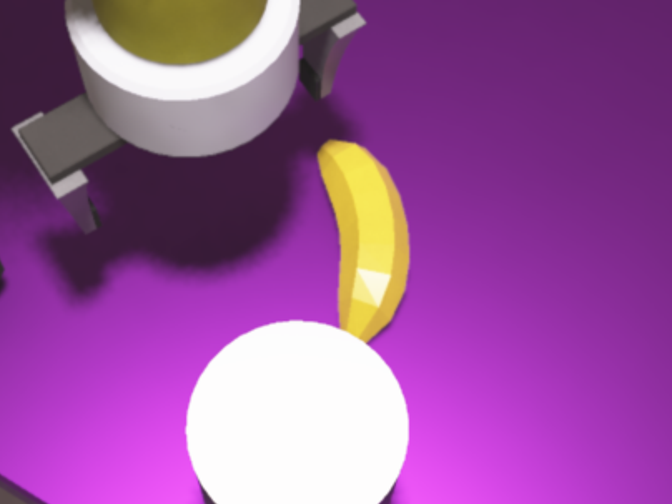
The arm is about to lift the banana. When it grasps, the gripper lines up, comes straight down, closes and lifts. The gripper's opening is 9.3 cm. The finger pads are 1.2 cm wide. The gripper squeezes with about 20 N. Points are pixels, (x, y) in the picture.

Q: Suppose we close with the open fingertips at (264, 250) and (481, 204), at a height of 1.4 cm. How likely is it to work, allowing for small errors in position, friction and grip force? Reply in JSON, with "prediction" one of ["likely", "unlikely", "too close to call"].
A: {"prediction": "too close to call"}
